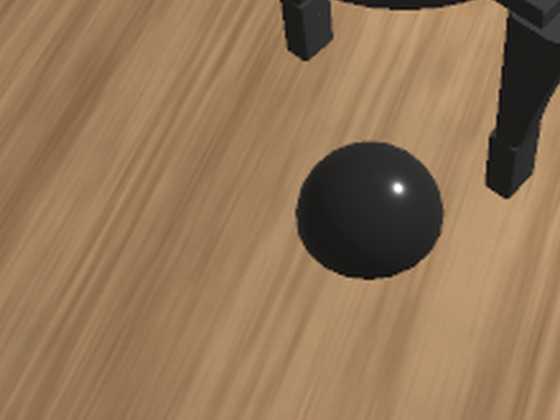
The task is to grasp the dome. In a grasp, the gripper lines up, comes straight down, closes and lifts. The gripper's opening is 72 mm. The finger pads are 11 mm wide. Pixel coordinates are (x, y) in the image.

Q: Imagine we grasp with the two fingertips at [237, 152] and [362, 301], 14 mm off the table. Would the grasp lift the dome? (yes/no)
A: no
